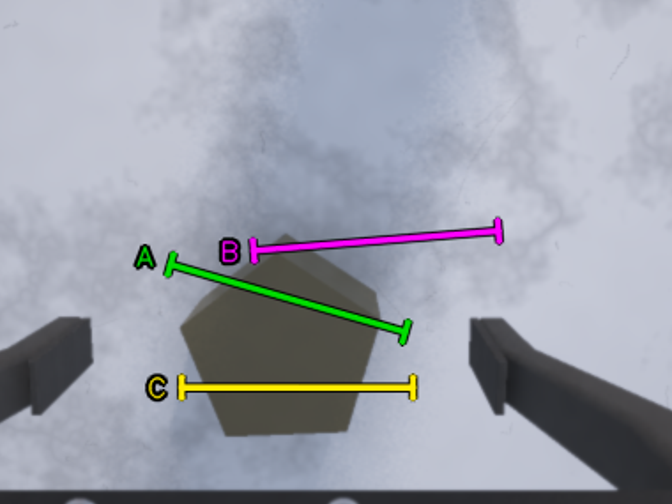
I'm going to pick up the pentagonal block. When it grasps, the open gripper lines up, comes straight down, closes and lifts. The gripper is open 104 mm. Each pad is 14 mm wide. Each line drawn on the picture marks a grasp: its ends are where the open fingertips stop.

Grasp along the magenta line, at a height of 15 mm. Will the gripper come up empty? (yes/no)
yes
